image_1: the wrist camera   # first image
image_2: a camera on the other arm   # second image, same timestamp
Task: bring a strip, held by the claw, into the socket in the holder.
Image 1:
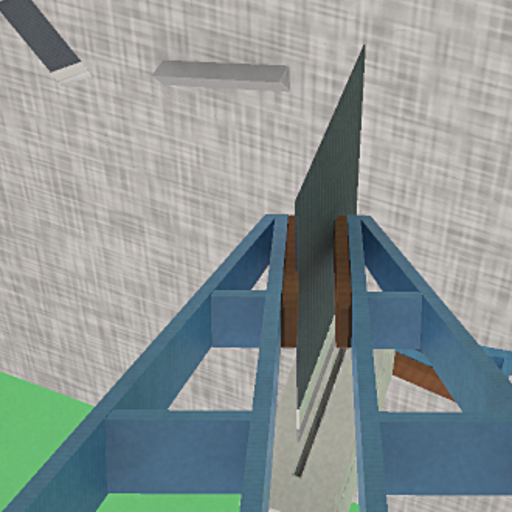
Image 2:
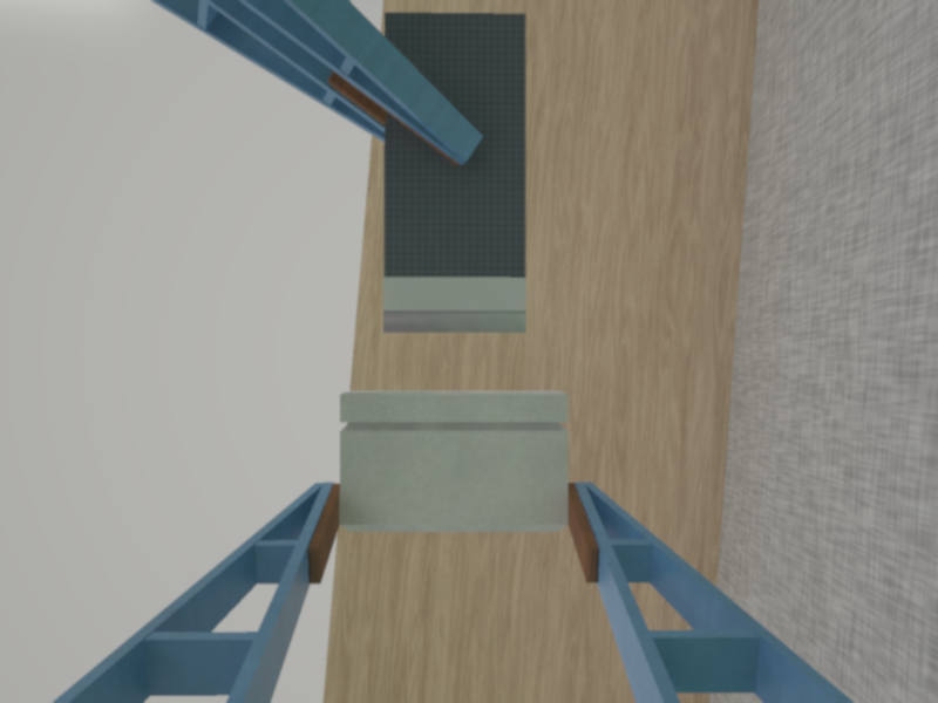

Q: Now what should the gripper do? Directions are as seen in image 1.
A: It's lined up and straight, so push it straight in.
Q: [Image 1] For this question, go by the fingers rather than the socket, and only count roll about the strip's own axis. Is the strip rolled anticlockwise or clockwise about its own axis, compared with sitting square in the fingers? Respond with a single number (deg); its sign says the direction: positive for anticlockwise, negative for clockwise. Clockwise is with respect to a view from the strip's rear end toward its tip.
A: -18
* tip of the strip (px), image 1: (326, 365)
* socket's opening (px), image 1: (324, 399)
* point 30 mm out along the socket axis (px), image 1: (327, 297)
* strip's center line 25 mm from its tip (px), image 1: (328, 275)
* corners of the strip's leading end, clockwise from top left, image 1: (348, 300), (351, 301), (301, 438), (298, 437)
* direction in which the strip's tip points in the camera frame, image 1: [-0.02, 0.70, 0.71]
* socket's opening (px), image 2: (454, 391)
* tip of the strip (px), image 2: (454, 332)
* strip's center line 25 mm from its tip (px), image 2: (455, 194)
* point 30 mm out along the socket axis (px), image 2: (454, 225)
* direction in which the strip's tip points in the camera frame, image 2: [0.00, 1.00, -0.02]
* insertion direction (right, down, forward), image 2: [0.00, 1.00, -0.02]
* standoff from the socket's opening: 11 mm
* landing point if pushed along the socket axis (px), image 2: (454, 391)
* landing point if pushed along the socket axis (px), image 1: (325, 398)
